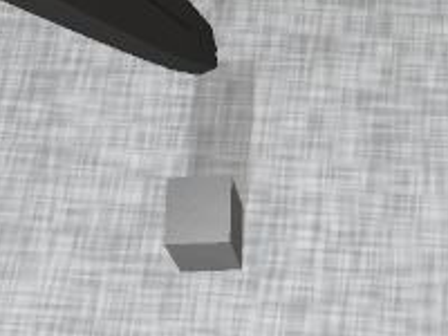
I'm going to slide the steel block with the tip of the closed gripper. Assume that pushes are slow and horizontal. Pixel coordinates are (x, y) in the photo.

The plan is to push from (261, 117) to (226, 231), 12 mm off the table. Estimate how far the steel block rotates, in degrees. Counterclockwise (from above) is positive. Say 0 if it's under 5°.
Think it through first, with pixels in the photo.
In the photo, it goes mostly down.
The center of mass is at (205, 224).
The push's line passes right of the center of mass.
Pushing down, right of the center of mass, turns it clockwise.
Answer: -50
